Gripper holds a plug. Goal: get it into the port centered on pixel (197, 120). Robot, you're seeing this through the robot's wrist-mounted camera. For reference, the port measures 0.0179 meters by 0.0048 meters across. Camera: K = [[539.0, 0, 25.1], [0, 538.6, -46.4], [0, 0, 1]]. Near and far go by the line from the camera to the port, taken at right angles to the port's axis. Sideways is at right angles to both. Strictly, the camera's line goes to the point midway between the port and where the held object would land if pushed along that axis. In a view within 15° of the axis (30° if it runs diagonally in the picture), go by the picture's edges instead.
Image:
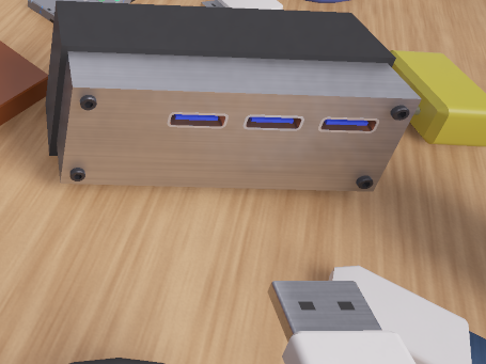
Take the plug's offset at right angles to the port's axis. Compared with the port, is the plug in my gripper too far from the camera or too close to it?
It's too close to the camera.
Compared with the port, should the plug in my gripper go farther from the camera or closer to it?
It should go farther from the camera.
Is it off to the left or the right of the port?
right
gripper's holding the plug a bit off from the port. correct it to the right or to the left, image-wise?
to the left
